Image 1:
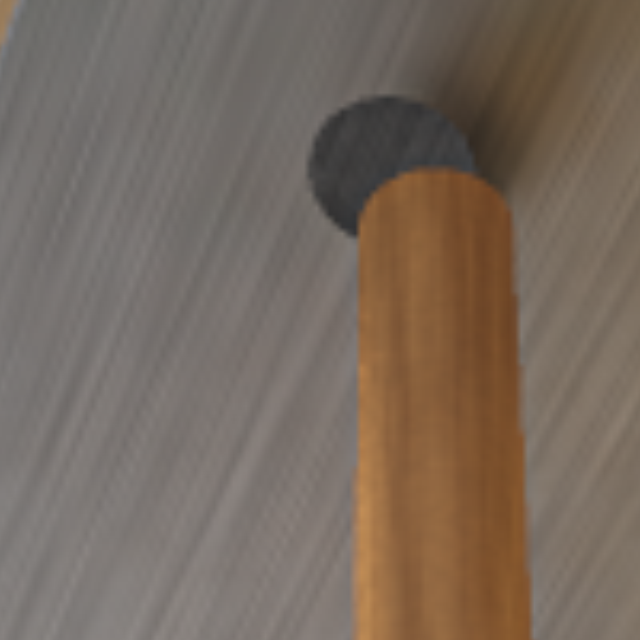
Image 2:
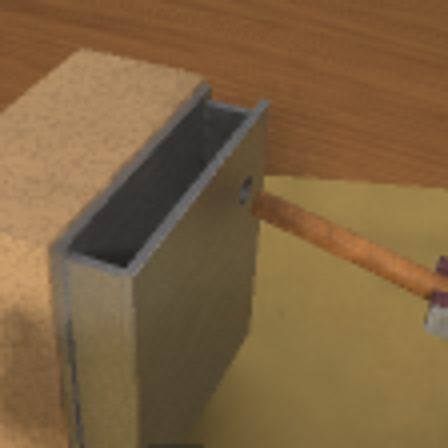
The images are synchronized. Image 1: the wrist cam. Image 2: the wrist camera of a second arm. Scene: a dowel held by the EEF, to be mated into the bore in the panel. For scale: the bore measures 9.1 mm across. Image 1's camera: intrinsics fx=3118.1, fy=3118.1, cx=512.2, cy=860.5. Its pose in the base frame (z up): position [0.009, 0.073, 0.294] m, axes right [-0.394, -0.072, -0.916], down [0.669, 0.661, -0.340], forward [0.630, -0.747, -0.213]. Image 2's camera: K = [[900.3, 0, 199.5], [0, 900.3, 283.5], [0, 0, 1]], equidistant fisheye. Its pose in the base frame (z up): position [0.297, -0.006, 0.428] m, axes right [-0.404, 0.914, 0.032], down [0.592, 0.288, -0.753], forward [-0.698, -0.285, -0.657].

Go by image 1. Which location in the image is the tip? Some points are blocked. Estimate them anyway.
[436, 226]
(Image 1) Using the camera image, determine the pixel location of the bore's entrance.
[391, 173]
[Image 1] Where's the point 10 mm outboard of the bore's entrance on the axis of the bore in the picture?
[372, 269]
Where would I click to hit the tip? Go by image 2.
[256, 201]
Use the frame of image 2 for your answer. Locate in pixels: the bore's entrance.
[245, 190]
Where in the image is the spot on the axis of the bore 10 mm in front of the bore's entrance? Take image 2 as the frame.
[277, 199]
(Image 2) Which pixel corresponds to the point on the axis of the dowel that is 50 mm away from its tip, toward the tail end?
[410, 275]
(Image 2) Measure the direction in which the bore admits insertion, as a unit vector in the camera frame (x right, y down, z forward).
[-0.91, -0.29, 0.29]
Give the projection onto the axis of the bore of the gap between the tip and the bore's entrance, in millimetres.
4 mm
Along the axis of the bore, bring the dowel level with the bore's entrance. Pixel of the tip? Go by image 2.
[244, 198]
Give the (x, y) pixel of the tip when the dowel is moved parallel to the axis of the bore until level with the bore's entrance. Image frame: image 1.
[442, 193]
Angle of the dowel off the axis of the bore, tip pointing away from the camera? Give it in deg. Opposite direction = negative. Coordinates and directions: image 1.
-6
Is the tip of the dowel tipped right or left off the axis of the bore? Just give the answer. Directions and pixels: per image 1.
Left
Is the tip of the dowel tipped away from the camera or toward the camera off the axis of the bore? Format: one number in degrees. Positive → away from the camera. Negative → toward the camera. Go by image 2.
-1
